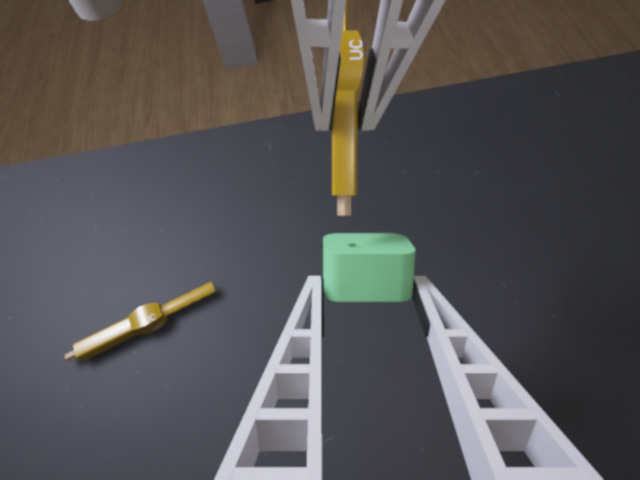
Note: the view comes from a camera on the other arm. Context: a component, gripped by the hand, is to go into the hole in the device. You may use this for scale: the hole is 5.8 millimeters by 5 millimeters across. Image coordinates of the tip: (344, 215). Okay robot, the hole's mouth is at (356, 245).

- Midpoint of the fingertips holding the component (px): (344, 124)
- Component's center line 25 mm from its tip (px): (344, 136)
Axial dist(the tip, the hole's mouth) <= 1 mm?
No
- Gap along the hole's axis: 0.010 m
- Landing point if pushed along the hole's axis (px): (343, 244)
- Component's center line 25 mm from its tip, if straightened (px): (345, 134)
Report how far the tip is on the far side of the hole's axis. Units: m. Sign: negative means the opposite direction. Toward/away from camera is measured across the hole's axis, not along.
0.000
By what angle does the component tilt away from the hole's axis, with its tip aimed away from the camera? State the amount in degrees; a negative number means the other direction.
-12.1
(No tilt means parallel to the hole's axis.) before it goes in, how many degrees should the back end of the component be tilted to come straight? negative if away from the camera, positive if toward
+12.1°
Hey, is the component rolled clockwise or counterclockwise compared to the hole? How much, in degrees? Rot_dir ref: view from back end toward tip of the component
Unclear from this view: somewhere between 26.0° clockwise and 5.0° counterclockwise. A closer look or another angle would help.
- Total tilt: 12.2°
